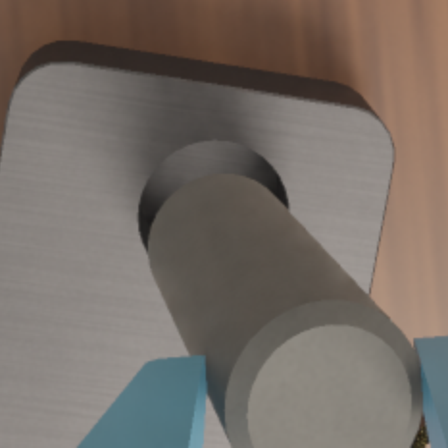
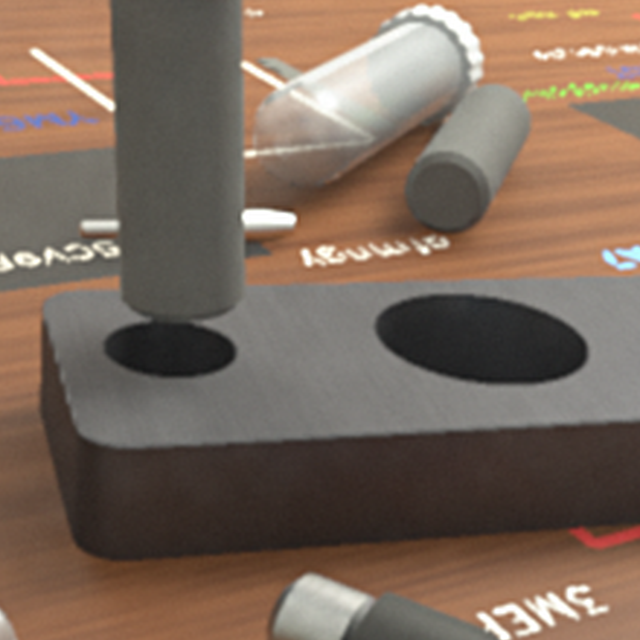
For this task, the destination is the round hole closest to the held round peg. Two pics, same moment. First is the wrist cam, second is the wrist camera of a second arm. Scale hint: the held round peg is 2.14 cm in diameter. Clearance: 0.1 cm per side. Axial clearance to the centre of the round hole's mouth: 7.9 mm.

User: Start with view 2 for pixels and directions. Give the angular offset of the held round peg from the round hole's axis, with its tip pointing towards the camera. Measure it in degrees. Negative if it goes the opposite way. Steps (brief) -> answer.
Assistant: If it were straight, the held round peg would be seen about 66° from end-on
It's seen about 71° from end-on
Its back end leans 71 - 66 = 5° farther from the camera, so its tip points closer to the camera
Answer: +5
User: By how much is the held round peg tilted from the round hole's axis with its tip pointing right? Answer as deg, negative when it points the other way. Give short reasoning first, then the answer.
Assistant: Tip at [183, 305]
50 mm back along its center line: [176, 12]
If it were straight, that would be at [200, 18]
The difference has a component of 24.5 px left
At about 6.28 px/mm, that's 24.5 / 6.28 = 3.9 mm
Its back end leans asin(3.9 / 50) = 4° that way, so its tip points right
Answer: +4
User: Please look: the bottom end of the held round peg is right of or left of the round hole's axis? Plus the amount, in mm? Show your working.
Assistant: Tip at [183, 305], round hole at [170, 348]
Gap along the axis ≈ 7.9 mm
Pushed straight in, it lands at [180, 346]
Its miss has a component of 9.9 px right
Scale that way ≈ 5.79 px/mm
Offset = 9.9 / 5.79 = 1.7 mm
Answer: right, 1.7 mm
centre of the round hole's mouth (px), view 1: [214, 215]
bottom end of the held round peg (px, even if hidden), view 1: [218, 242]
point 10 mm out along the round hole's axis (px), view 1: [218, 233]
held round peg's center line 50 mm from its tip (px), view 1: [288, 346]
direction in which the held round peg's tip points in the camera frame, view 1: [-0.24, -0.04, 0.97]
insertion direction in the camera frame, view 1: [-0.14, -0.08, 0.99]
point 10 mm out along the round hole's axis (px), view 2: [173, 295]
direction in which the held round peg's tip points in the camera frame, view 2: [-0.01, 0.94, 0.34]
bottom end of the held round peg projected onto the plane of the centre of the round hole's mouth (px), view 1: [215, 227]
